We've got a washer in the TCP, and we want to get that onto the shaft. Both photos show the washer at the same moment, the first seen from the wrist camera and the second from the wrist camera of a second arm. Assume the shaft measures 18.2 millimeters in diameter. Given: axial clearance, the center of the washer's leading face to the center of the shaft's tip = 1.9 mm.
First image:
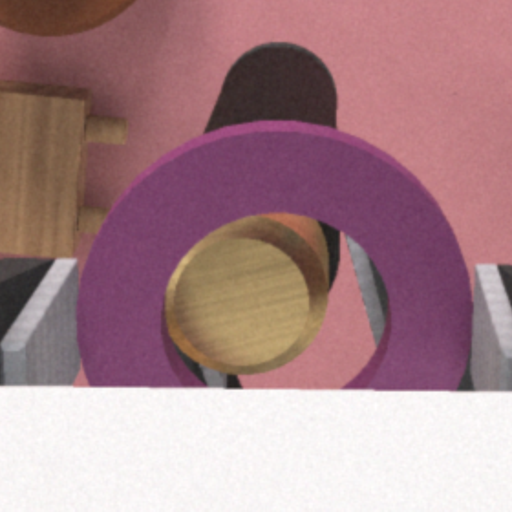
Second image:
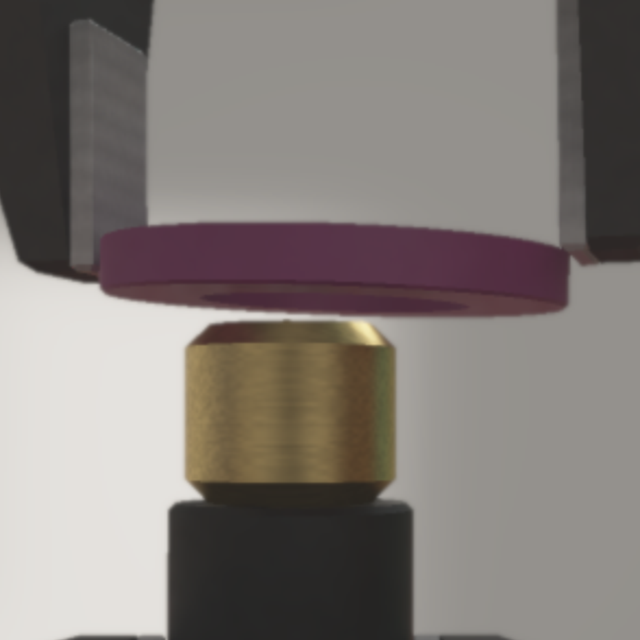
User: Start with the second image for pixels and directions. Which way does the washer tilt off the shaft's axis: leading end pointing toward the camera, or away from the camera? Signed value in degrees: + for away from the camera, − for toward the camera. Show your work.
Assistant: Leading end at (334, 303)
10 mm back along its center line: (338, 186)
If it were straight, that would be at (334, 186)
The difference has a component of 0.4 px toward the camera
At about 1.91 px/mm, that's 0.4 / 1.91 = 0.2 mm
Its back end leans asin(0.2 / 10) = 1° that way, so its leading end points away from the camera
So: 1
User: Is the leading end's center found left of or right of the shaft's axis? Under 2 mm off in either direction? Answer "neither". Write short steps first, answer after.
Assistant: Leading end at (334, 303), shaft at (290, 325)
Gap along the axis ≈ 1.9 mm
Pushed straight on, it lands at (334, 325)
Its miss has a component of 43.7 px right
Scale that way ≈ 11.63 px/mm
Offset = 43.7 / 11.63 = 3.8 mm
So: right
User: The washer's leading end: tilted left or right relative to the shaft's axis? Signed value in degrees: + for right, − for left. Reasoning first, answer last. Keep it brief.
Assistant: Leading end at (334, 303)
10 mm back along its center line: (338, 186)
If it were straight, that would be at (334, 186)
The difference has a component of 3.8 px right
At about 11.64 px/mm, that's 3.8 / 11.64 = 0.3 mm
Its back end leans asin(0.3 / 10) = 2° that way, so its leading end points left
So: -2
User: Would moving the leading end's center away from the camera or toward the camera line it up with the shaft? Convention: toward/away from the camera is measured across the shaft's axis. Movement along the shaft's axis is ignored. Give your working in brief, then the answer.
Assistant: The second image: leading end at (334, 303), shaft at (290, 325)
The first image: leading end at (276, 305), shaft at (241, 302)
Let g be the gap along the axis, d the offset away from the second image's camera, and s the offset to the right in the second image
s ≈ 3.8 mm
In the second image it looks 1.9 mm out along the axis: 1.0 g - 0.07 d = 1.9
In the first image it looks -0.3 mm out along the axis: 0.38 g - 0.83 d - 0.42 s = -0.3
Solving: g = 1.8 mm, d = -0.7 mm
So: away
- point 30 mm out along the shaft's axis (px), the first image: (215, 441)
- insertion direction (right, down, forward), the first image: [-0.02, -0.19, 0.98]
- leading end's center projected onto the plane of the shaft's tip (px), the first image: (277, 298)
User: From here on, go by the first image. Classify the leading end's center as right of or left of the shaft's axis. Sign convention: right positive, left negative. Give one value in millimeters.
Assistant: 3.7
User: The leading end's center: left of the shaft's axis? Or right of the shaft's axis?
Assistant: right
